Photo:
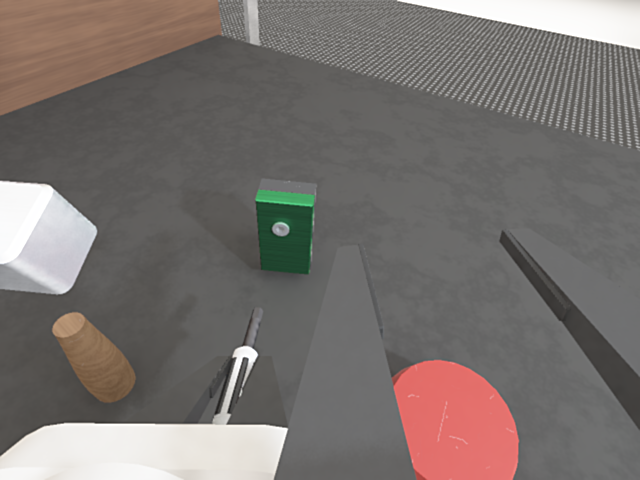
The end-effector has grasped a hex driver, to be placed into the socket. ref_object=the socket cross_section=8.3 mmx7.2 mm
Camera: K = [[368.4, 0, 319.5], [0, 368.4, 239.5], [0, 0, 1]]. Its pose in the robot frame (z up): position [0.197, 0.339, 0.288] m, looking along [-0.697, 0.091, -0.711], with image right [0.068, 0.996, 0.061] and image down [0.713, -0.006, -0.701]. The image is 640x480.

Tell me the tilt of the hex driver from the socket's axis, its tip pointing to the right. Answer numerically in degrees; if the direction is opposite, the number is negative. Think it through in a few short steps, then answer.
Tip at (258, 310)
50 mm back along its center line: (240, 373)
If it were straight, that would be at (241, 380)
The difference has a component of 2.7 px to the left
At about 1.71 px/mm, that's 2.7 / 1.71 = 1.6 mm
Its rear end leans asin(1.6 / 50) = 2° that way, so its tip points to the right
Final answer: +2
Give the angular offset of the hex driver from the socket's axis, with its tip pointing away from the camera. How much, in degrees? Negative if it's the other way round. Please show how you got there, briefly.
Tip at (258, 310)
50 mm back along its center line: (240, 373)
If it were straight, that would be at (241, 380)
The difference has a component of 5.9 px nearer to the camera
At about 0.71 px/mm, that's 5.9 / 0.71 = 8.3 mm
Its rear end leans asin(8.3 / 50) = 10° that way, so its tip points further from the camera
Final answer: +10
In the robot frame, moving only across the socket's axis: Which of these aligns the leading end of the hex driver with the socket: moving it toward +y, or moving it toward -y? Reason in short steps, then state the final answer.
Move to the right ≈ 3.1 mm, along [0.14, 0.97, -0.18]
Move further from the camera ≈ -1.7 mm, along [-0.03, -0.17, -0.98]
y: 3.1 × 0.97 + -1.7 × -0.17 = 3.3 mm
Final answer: +y
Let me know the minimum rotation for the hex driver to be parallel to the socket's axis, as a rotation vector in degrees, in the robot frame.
[1, 10, 0]
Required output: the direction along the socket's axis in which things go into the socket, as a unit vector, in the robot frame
[-0.99, 0.15, 0.00]
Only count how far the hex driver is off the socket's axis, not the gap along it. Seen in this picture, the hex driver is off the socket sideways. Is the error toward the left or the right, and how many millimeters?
Toward the left, 3.1 mm
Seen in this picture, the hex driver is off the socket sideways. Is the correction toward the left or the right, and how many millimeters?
Toward the right, 3.1 mm
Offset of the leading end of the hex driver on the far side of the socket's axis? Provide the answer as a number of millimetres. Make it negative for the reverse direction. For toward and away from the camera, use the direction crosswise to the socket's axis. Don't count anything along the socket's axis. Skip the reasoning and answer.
+1.7
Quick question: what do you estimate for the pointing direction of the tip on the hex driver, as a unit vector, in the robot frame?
[-0.97, 0.14, -0.17]
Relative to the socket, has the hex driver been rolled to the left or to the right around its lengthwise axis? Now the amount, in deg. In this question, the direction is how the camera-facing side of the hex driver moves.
Can't tell exactly from this view: somewhere between 35° left and 2° right. I'd look again from closer, or from another side.
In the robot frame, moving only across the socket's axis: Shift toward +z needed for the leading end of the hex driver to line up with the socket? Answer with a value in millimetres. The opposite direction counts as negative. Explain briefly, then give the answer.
Move to the right ≈ 3.1 mm, along [0.14, 0.97, -0.18]
Move further from the camera ≈ -1.7 mm, along [-0.03, -0.17, -0.98]
z: 3.1 × -0.18 + -1.7 × -0.98 = 1.1 mm
Final answer: +1.1
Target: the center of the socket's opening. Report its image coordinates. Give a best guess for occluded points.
(280, 229)
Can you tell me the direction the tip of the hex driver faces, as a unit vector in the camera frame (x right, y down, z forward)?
[0.07, -0.58, 0.81]
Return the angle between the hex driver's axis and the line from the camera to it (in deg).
48
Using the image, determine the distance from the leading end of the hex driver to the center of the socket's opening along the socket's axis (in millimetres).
80.5
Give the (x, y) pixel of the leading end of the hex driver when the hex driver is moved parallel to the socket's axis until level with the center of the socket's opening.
(276, 230)
